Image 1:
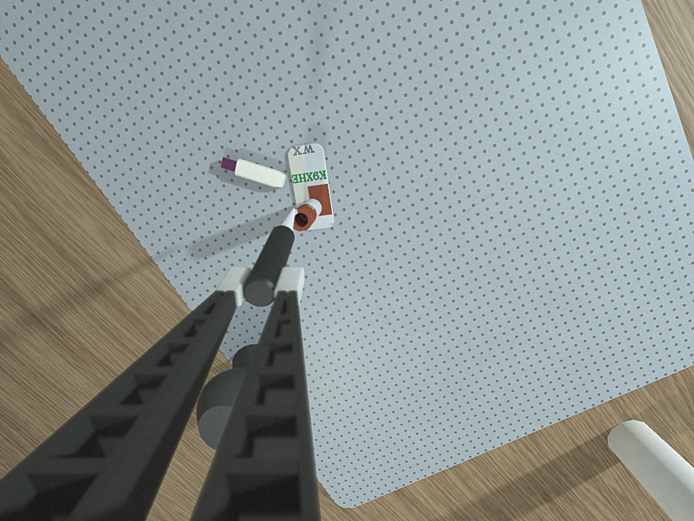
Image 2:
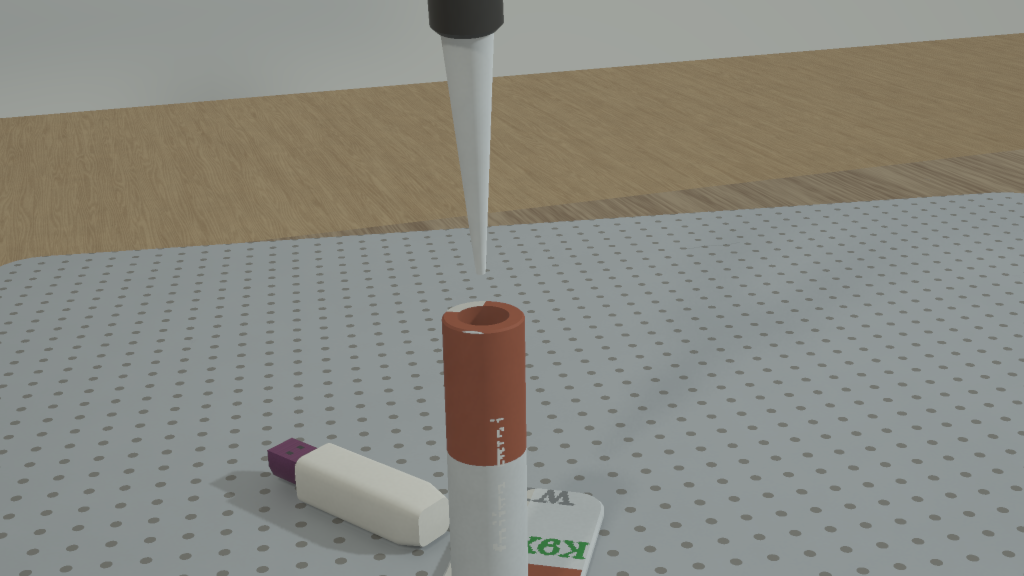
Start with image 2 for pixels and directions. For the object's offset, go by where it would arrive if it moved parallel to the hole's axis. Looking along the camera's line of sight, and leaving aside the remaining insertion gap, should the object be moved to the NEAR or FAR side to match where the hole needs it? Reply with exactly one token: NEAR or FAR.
NEAR
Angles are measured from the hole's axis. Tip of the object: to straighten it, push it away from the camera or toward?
Toward
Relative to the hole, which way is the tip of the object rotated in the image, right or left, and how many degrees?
Right, 2 degrees
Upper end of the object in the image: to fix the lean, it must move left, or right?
right
